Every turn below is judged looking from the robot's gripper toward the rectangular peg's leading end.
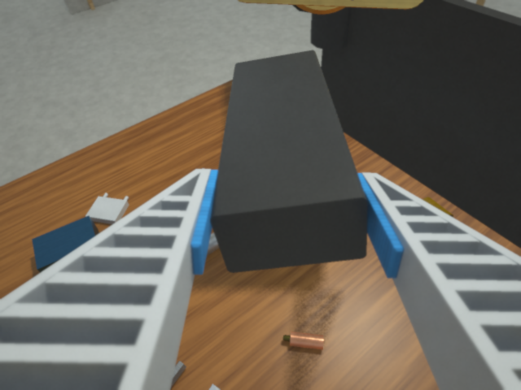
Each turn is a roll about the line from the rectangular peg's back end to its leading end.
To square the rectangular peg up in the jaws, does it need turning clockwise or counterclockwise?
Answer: Clockwise
